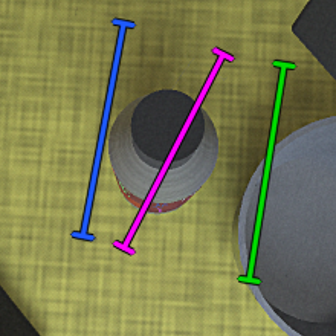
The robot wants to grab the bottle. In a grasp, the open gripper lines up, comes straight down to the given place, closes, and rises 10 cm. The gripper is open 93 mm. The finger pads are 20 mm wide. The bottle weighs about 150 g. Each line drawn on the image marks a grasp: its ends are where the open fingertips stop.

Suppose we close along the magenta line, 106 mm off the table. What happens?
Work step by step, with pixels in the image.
Open fingertips: (124, 247) and (223, 54)
Way in: clear.
The fingers overlap it by 24 mm from their tips.
Width at the pads: 30 mm
Once gripped, the pads press on it about 30° from head-on.
Weight: about 150 g
Center of mass: (160, 159), 5 mm horizontally from the middle of where it's gripped
The pads can hold that.
Answer: It's held firmly, and lifts cleanly.
